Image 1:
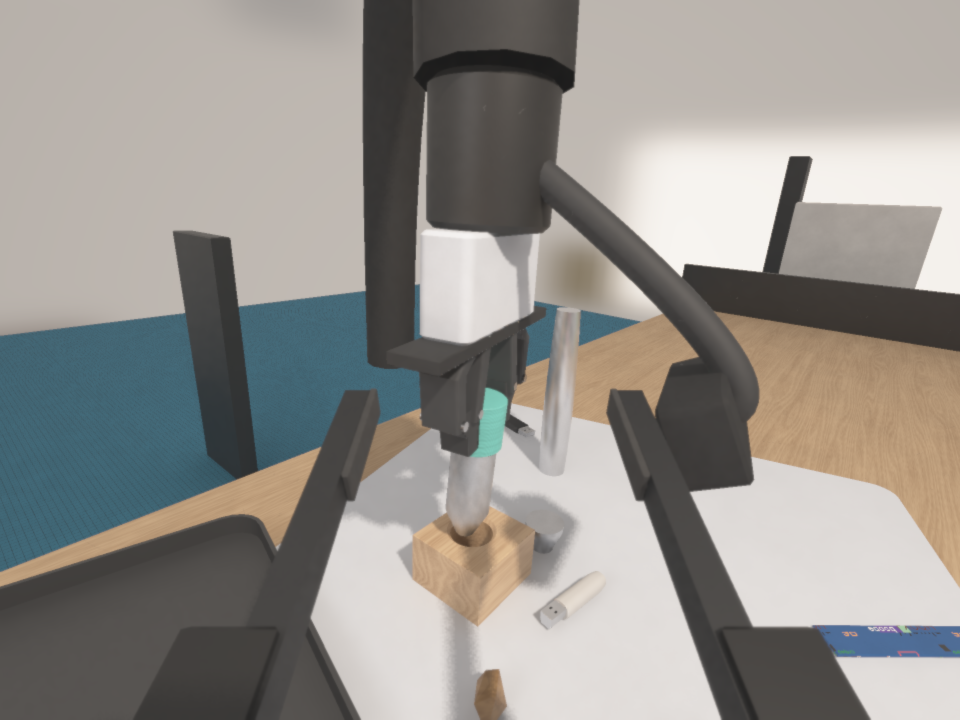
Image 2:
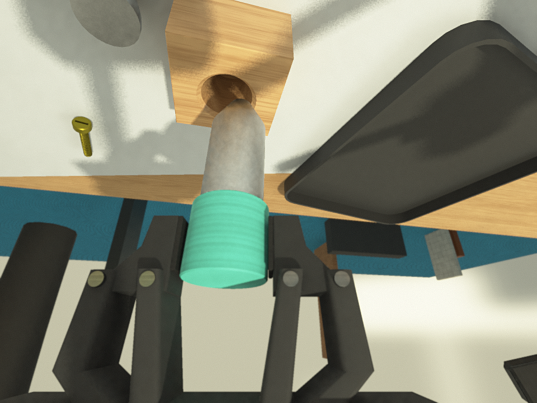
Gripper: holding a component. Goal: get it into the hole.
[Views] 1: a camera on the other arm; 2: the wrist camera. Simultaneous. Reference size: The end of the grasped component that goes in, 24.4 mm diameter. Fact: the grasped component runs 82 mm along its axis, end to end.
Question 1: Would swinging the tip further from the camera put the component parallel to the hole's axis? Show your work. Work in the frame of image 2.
Tip at x=241, y=107
50 mm back along its center line: x=232, y=196
If it were straight, that would be at x=235, y=199
The difference has a component of 2.9 px nearer to the camera
At about 1.13 px/mm, that's 2.9 / 1.13 = 2.6 mm
Its back end leans asin(2.6 / 50) = 3° that way, so its tip points further from the camera
Final answer: no
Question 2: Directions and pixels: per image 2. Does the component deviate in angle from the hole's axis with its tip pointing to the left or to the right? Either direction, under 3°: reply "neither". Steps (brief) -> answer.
Tip at x=241, y=107
50 mm back along its center line: x=232, y=196
If it were straight, that would be at x=235, y=199
The difference has a component of 3.2 px to the left
At about 2.54 px/mm, that's 3.2 / 2.54 = 1.3 mm
Its back end leans asin(1.3 / 50) = 1° that way, so its tip points to the right
Final answer: neither
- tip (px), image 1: x=464, y=530
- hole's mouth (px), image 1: x=471, y=529
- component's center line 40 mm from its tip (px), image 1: x=471, y=469
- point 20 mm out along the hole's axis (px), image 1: x=473, y=500
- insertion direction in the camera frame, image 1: [-0.05, 0.95, 0.32]
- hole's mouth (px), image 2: x=226, y=99
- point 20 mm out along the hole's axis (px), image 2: x=223, y=131
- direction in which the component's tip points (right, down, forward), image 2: [0.02, -0.87, 0.49]
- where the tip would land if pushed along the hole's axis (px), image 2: x=241, y=100
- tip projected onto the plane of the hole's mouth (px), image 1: x=464, y=536
